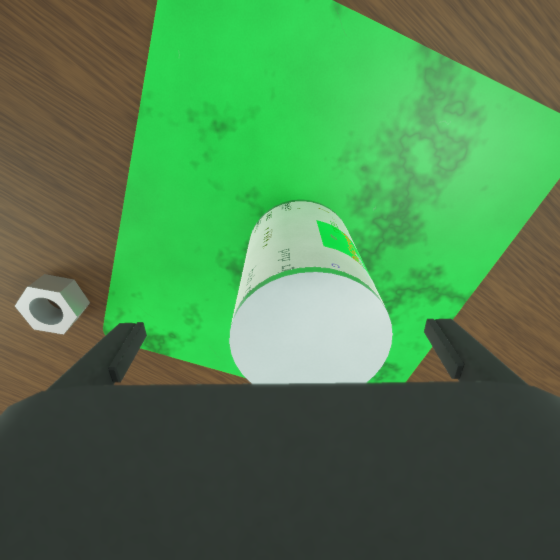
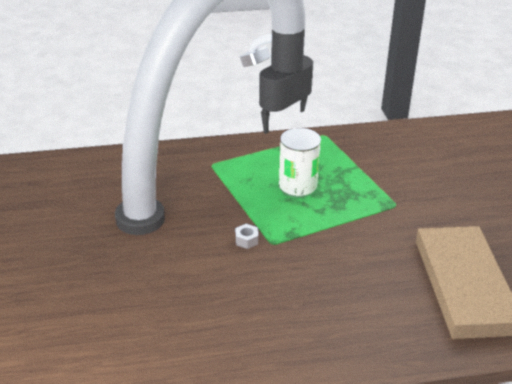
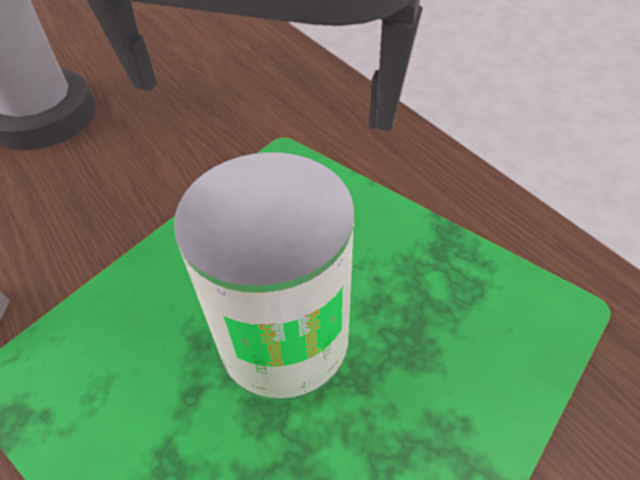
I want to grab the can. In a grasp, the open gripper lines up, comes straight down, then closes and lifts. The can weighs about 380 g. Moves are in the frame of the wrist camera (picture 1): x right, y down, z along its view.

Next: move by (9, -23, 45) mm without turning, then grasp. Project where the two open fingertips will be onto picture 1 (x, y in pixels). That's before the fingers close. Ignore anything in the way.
(202, 266) and (403, 263)

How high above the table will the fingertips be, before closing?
88 mm

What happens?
It slips out as the fingers close.

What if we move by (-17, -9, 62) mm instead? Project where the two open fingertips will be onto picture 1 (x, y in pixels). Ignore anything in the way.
(159, 294) and (341, 291)

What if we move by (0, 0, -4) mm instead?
(140, 330) and (430, 326)

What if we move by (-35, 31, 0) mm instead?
(43, 419) and (321, 417)

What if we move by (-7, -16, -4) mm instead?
(120, 282) and (407, 278)

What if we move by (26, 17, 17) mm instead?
(227, 364) and (472, 362)

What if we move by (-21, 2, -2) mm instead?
(81, 336) and (363, 332)

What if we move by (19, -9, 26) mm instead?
(215, 298) and (443, 295)

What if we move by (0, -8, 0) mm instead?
(145, 303) and (424, 299)
